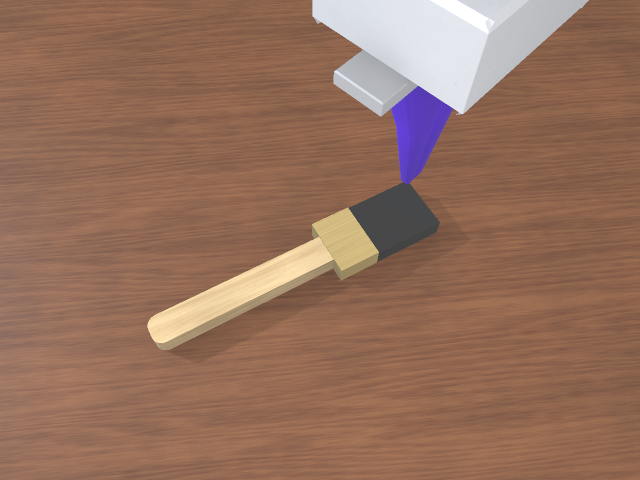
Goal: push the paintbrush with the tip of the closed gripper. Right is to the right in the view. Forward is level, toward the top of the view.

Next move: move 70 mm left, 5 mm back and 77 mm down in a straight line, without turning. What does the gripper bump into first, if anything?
Nothing
